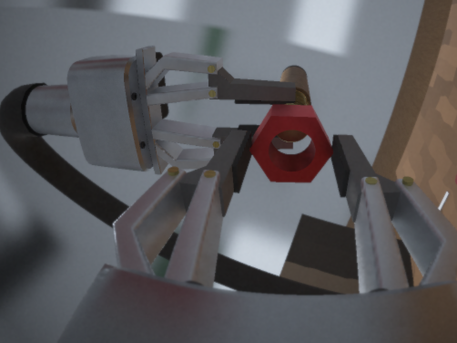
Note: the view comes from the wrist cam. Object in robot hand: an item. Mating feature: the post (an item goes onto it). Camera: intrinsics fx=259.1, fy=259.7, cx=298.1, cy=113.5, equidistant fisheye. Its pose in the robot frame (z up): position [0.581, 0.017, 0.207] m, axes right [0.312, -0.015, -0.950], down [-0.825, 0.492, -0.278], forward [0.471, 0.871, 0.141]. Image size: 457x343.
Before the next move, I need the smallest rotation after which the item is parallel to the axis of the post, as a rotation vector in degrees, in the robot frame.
[-1, 2, -2]

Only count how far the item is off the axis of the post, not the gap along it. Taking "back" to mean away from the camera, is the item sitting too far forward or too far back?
too far back

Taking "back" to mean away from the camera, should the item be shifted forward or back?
forward

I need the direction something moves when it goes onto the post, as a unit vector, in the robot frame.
[0.73, 0.64, 0.23]

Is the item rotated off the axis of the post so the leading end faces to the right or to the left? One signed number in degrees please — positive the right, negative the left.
-2
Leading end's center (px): [291, 136]
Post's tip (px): [291, 125]
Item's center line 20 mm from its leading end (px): [291, 151]
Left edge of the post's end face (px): [273, 124]
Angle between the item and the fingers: 2°
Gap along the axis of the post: 3.8 mm
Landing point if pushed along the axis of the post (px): [291, 133]
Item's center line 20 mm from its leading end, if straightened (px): [290, 152]
